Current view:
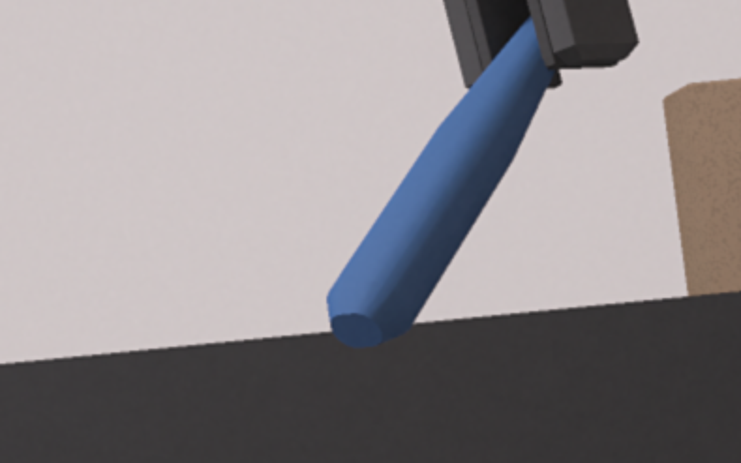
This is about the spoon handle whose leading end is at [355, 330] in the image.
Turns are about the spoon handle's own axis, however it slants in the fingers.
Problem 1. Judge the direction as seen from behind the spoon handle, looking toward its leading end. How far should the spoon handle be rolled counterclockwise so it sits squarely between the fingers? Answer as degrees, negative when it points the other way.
-10

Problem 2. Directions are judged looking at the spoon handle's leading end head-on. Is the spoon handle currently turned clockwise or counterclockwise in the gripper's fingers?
Clockwise

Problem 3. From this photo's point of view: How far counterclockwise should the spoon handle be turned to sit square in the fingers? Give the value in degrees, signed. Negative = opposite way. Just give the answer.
10
